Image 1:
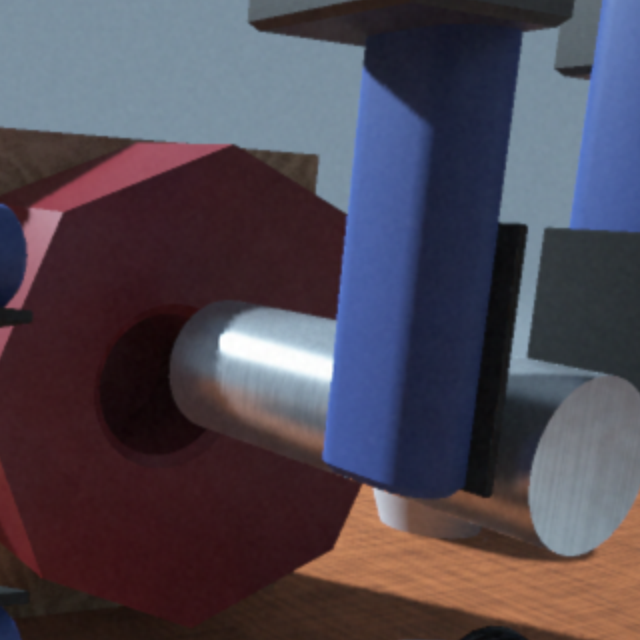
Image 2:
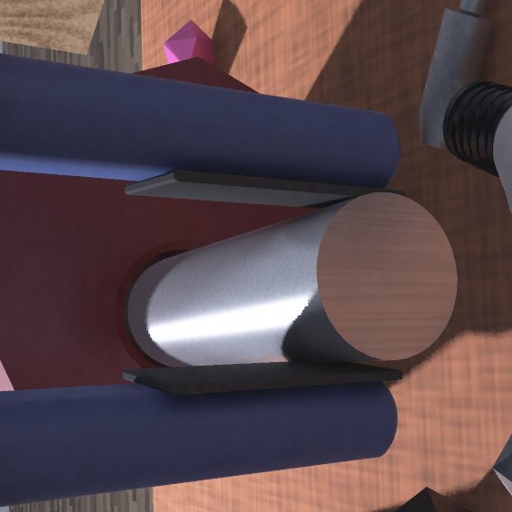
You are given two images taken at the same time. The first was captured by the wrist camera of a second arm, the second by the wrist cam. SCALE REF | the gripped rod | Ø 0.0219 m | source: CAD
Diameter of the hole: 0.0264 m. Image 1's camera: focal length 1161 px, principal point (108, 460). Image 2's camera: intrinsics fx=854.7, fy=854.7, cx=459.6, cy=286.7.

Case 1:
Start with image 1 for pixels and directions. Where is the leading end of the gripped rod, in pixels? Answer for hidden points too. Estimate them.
(222, 364)
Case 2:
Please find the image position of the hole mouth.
(169, 387)
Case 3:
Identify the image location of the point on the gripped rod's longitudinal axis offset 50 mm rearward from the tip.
(450, 428)
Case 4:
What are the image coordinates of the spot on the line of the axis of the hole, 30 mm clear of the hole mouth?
(260, 422)
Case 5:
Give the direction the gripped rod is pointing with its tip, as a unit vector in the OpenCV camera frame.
[-0.52, -0.23, 0.82]
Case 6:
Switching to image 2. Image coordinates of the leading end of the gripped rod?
(185, 312)
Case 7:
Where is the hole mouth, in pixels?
(187, 310)
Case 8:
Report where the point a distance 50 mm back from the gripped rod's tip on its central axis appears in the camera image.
(309, 289)
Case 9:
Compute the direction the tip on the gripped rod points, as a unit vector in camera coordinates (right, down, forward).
[-0.62, 0.09, 0.78]
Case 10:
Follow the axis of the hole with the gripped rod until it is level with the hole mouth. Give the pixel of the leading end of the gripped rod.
(155, 309)
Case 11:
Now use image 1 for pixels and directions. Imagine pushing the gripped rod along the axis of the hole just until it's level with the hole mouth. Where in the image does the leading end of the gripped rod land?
(173, 349)
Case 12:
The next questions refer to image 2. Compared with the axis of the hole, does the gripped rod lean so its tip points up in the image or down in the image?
down
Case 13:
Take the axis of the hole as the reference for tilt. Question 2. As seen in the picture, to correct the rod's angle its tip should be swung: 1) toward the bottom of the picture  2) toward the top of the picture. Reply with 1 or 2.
2
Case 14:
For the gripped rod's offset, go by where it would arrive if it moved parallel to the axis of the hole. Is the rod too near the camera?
Yes
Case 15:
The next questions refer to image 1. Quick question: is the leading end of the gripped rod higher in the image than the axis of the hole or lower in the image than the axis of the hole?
higher
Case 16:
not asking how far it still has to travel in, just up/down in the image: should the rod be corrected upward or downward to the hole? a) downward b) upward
a
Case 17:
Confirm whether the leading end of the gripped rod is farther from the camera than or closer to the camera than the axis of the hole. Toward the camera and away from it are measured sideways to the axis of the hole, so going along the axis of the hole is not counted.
closer
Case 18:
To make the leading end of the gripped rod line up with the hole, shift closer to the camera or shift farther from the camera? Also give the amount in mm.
farther, 2 mm
